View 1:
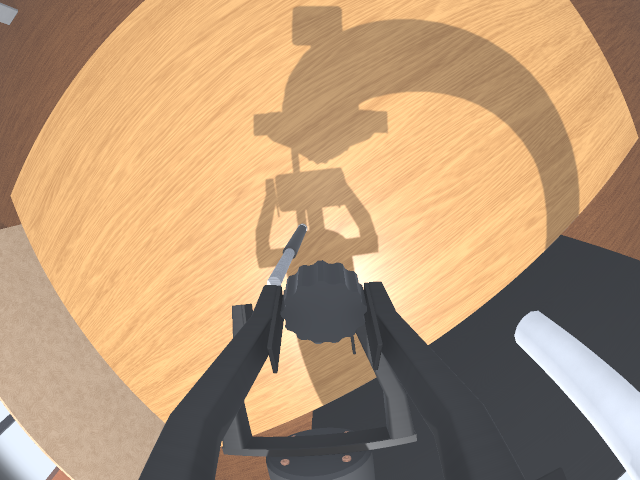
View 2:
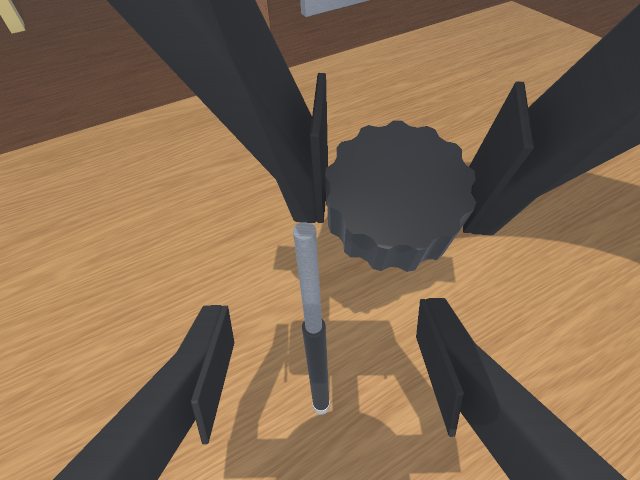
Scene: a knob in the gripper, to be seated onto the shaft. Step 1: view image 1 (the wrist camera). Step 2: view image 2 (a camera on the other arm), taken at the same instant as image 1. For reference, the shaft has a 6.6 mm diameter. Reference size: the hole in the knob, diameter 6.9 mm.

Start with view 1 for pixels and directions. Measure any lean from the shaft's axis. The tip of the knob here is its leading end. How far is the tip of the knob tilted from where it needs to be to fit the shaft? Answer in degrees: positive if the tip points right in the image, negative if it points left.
-6°

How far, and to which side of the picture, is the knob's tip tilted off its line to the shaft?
6° to the left

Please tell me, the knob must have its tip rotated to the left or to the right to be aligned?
To the right.

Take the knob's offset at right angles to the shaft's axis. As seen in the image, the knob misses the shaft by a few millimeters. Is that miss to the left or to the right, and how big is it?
To the right, 22.5 mm

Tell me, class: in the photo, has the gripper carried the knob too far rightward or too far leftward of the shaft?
It has carried it too far rightward.

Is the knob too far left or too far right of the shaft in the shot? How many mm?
Right, 22.5 mm

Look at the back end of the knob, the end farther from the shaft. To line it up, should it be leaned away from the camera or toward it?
Toward it

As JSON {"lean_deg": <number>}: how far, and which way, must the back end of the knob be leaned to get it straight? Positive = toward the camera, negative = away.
{"lean_deg": 15}

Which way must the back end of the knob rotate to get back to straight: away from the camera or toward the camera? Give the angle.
Toward the camera, 15°
